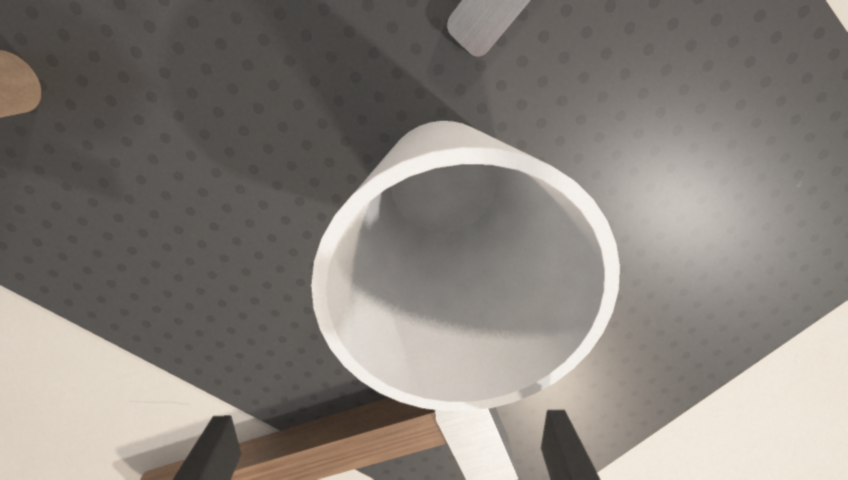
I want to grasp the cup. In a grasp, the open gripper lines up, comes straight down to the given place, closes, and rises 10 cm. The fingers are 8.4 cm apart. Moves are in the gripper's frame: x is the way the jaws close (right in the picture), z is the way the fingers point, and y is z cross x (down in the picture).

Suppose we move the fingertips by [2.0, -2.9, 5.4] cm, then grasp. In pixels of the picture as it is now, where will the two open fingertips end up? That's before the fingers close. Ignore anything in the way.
[334, 250] and [568, 247]

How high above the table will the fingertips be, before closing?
4.8 cm

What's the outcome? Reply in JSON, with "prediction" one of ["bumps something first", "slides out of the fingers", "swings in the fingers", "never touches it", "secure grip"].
{"prediction": "secure grip"}
